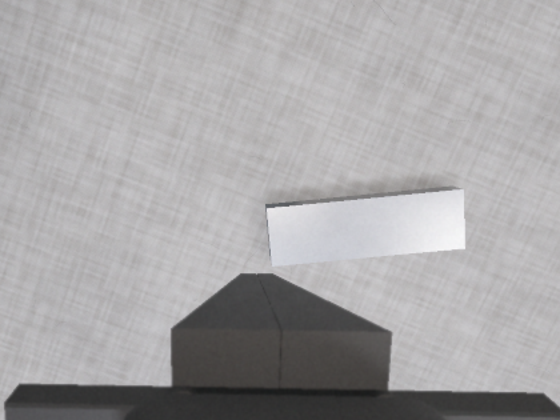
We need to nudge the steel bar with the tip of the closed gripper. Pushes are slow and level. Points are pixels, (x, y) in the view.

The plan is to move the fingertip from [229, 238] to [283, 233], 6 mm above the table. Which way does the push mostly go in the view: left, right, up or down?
right

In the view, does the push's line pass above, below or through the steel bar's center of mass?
Through it

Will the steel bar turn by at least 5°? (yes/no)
no
